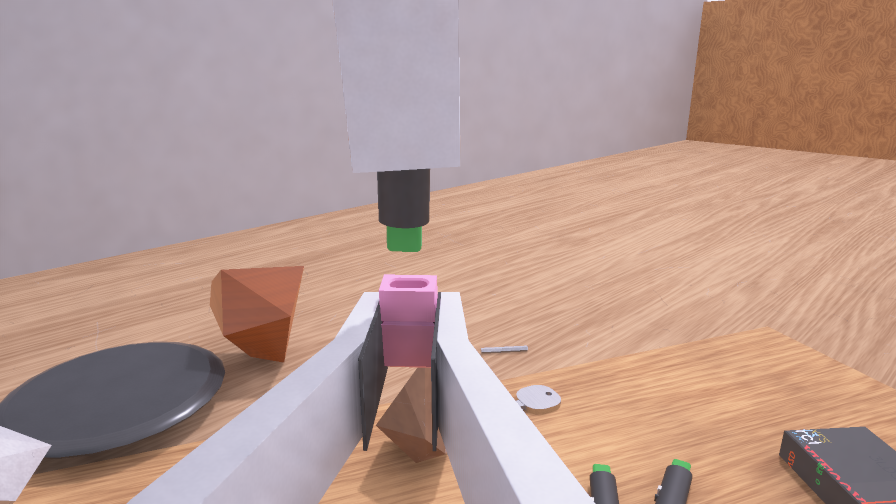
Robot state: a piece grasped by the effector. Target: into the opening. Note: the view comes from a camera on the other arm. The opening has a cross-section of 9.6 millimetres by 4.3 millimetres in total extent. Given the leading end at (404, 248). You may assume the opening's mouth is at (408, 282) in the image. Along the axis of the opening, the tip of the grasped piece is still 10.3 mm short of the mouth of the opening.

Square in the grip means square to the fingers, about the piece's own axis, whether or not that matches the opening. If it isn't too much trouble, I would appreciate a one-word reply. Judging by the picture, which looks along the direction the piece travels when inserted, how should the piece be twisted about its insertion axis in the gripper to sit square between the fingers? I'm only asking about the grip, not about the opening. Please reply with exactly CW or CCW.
CCW

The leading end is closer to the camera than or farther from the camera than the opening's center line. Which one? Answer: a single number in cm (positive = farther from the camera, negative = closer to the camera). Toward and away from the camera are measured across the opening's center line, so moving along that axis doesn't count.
-0.14

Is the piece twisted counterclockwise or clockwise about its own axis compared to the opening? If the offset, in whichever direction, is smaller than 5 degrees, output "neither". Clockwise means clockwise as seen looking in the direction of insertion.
neither

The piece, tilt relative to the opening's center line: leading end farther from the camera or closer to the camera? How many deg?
farther, 5 degrees

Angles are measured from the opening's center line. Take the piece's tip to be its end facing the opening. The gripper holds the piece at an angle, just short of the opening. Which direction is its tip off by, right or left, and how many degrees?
Left, 2 degrees

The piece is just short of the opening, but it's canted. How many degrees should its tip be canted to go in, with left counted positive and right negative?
-2°

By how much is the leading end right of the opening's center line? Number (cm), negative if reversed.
-0.06
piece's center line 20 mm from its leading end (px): (403, 172)
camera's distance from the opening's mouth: 14.6 cm
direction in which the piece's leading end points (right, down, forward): [-0.03, 0.86, 0.51]
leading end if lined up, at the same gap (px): (406, 246)
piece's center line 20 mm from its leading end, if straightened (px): (400, 169)
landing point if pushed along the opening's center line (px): (406, 285)
